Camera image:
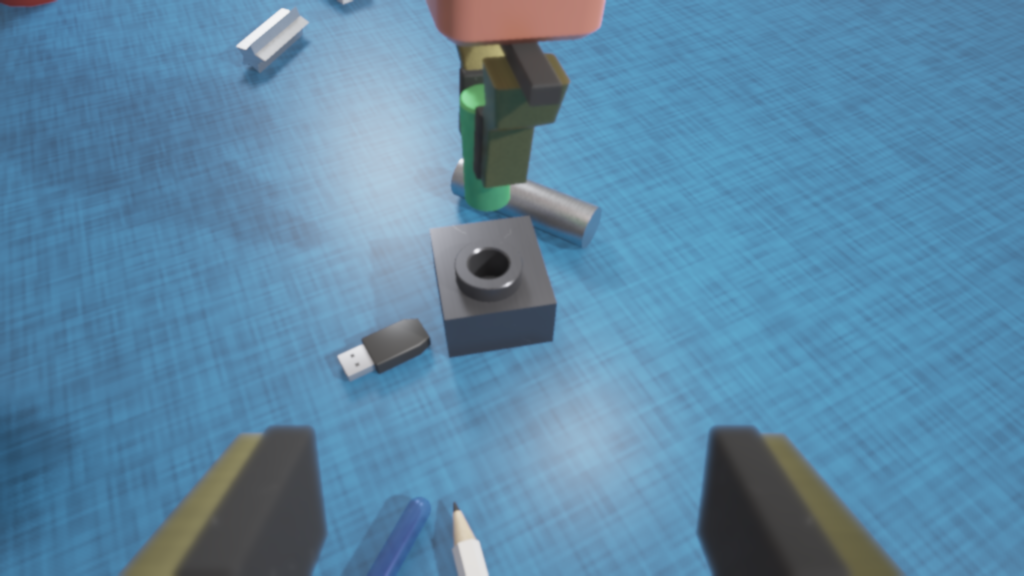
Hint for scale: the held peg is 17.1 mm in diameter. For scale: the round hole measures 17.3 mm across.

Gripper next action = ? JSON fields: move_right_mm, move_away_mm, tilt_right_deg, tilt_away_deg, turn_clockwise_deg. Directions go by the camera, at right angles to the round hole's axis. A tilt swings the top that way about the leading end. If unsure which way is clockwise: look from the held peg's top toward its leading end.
{"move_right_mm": -0.1, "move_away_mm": 0.0, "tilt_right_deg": 0, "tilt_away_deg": 0, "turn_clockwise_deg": 0}
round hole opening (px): (488, 262)
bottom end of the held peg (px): (487, 197)
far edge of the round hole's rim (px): (488, 248)
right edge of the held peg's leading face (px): (507, 197)
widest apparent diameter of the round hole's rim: 41 px
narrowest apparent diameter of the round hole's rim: 30 px
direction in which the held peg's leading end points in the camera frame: [-0.01, 0.65, 0.76]
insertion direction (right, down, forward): [-0.01, 0.65, 0.76]
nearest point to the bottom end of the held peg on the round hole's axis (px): (487, 197)
